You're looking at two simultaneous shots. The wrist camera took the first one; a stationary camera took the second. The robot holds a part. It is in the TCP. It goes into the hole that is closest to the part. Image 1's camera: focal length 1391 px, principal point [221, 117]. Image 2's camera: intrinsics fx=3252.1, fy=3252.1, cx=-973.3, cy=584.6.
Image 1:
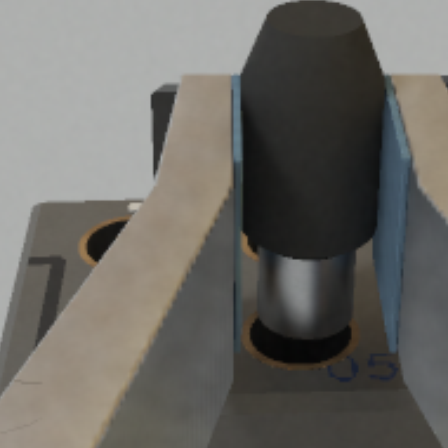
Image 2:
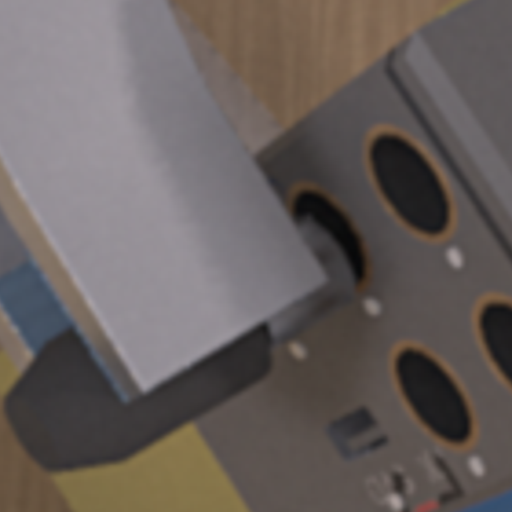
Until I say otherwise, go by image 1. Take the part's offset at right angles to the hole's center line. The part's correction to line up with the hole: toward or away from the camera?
Toward
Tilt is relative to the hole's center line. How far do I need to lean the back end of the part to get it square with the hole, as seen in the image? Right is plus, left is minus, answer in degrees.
-2°
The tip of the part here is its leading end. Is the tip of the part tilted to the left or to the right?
The tip is tilted to the left.
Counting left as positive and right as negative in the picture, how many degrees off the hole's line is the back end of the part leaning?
-2°
